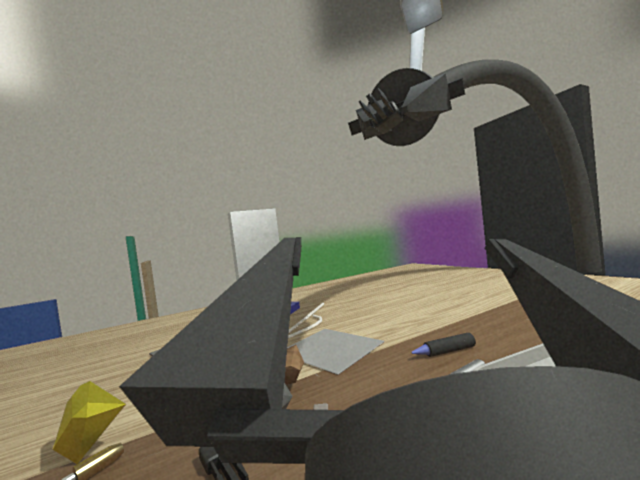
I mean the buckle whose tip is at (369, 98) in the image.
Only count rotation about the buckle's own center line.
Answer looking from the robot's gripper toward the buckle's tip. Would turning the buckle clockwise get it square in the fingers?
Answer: No

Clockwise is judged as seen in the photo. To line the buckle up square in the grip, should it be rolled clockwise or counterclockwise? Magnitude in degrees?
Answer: Clockwise, 18 degrees
